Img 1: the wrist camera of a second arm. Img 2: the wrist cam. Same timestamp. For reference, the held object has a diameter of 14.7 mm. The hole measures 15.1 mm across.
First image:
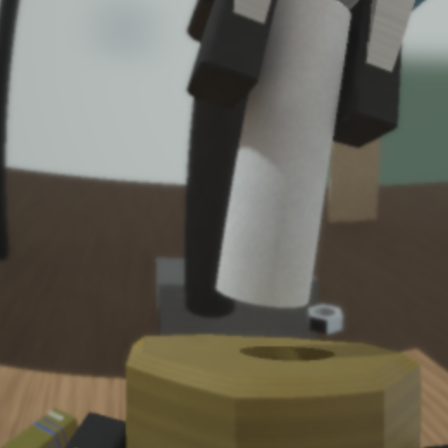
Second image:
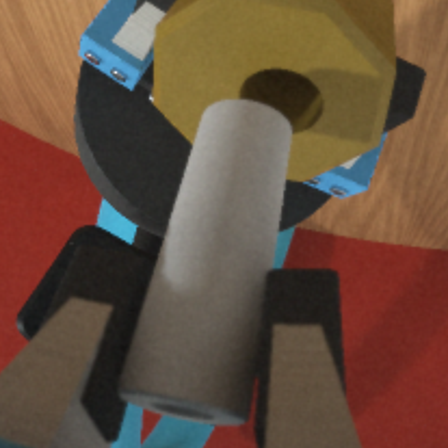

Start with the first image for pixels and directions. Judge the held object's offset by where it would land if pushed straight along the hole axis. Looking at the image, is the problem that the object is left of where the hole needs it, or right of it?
It's left of it.

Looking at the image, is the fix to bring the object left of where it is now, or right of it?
The fix is to bring it right.

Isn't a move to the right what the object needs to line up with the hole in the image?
Yes

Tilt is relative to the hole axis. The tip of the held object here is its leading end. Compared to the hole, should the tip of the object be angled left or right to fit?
Right.

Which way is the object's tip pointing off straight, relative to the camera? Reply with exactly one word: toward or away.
away
